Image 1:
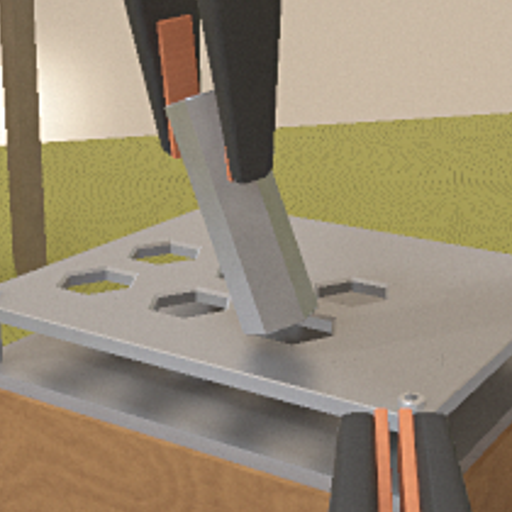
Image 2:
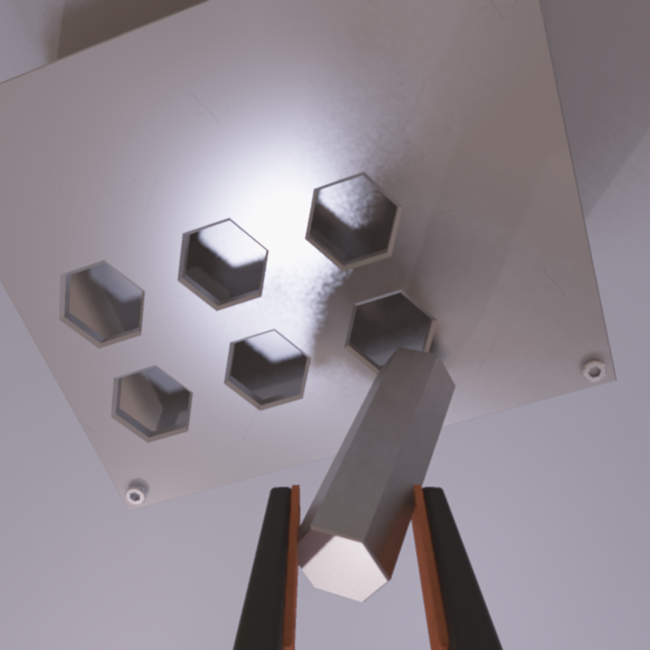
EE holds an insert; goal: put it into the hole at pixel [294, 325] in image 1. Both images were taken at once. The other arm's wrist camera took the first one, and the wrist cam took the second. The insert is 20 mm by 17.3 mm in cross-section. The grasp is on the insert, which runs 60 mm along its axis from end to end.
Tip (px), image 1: x=282, y=321
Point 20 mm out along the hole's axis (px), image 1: x=294, y=253
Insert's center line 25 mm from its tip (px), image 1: x=249, y=228
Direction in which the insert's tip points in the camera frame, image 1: [0.32, 0.94, 0.08]
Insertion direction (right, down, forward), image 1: [-0.01, 0.98, 0.21]
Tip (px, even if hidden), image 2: x=416, y=377
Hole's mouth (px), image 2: x=390, y=334
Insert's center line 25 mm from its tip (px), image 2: x=390, y=440
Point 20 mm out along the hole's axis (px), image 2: x=394, y=369
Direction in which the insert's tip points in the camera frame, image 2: [0.35, -0.51, 0.79]
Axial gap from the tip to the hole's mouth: 6 mm
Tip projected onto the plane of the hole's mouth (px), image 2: x=415, y=367
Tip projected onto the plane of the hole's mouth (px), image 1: x=282, y=342

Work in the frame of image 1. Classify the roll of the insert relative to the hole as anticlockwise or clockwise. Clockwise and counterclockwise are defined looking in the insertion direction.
Clockwise

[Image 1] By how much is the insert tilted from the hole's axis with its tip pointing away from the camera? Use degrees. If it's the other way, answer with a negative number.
-8.7

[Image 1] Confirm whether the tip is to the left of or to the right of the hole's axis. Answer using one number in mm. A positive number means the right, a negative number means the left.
-3

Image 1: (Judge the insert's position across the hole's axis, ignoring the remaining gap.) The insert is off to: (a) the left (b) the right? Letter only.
a

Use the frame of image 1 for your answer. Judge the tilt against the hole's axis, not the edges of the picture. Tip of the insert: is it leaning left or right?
Right.

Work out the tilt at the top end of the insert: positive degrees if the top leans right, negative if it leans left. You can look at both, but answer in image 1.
-18.8°

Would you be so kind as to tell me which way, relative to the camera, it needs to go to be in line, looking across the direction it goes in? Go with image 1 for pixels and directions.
Away from the camera

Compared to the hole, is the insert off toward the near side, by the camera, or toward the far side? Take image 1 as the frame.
Toward the near side, 11 mm.
